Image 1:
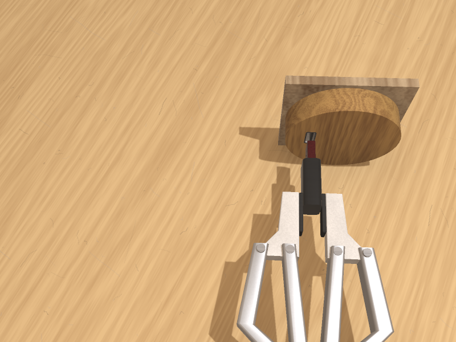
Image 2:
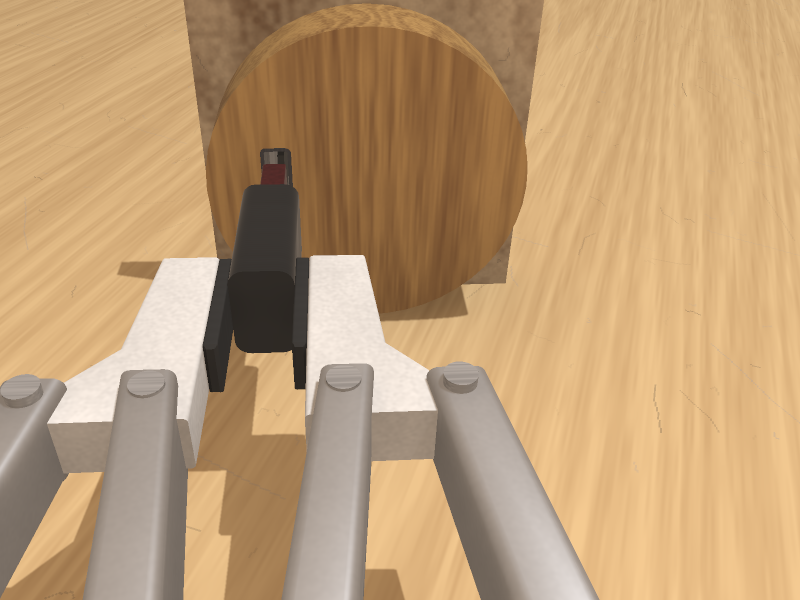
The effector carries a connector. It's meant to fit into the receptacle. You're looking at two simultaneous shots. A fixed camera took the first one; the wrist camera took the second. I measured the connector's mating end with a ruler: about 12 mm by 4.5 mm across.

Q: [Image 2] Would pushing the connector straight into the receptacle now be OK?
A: Yes. It's lined up and straight, so slide it straight in.
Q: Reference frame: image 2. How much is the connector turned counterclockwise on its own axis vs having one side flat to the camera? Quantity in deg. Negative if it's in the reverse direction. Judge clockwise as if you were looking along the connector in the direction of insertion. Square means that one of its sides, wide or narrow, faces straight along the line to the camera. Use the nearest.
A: 9
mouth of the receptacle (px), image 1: (310, 137)
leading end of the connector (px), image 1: (310, 145)
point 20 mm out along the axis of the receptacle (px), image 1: (310, 168)
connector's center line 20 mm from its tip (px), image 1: (310, 176)
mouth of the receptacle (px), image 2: (277, 178)
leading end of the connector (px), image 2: (276, 190)
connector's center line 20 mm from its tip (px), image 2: (270, 244)
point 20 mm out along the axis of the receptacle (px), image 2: (272, 229)
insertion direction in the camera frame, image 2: [-0.08, -0.59, 0.80]
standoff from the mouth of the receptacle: 5 mm
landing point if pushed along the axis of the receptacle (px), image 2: (277, 179)
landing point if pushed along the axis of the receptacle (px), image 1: (310, 137)
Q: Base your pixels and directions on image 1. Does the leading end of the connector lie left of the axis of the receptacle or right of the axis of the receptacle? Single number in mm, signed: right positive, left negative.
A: 0
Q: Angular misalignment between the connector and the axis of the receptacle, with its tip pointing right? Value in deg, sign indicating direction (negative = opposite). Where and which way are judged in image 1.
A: 0
